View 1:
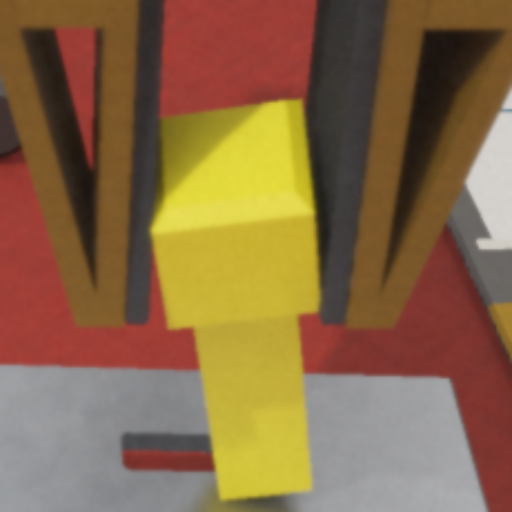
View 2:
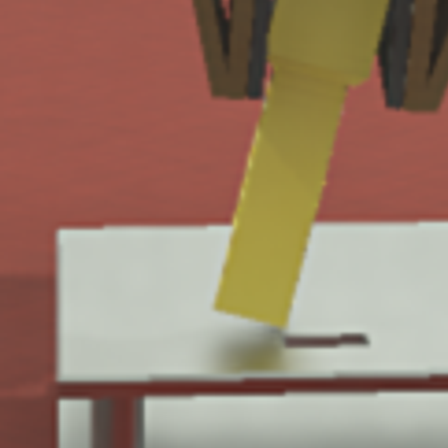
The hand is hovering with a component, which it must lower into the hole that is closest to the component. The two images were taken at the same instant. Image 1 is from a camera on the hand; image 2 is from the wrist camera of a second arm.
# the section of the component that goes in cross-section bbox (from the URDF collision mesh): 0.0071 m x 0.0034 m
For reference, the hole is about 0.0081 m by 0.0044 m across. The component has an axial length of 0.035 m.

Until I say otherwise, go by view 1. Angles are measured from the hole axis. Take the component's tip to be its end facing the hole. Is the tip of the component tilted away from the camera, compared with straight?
Yes
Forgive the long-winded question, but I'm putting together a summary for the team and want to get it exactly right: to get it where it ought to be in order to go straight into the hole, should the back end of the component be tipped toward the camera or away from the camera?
Away
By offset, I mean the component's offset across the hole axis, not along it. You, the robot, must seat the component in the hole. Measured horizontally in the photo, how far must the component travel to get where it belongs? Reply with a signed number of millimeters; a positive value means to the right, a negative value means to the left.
-8 mm
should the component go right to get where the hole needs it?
no
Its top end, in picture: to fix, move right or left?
right
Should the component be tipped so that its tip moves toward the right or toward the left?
Its tip should move toward the left.
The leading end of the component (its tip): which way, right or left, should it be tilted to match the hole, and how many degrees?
Left, 12°
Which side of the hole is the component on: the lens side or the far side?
the lens side
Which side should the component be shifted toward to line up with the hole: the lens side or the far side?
the far side
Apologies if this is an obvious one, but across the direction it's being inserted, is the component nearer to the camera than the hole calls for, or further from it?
nearer
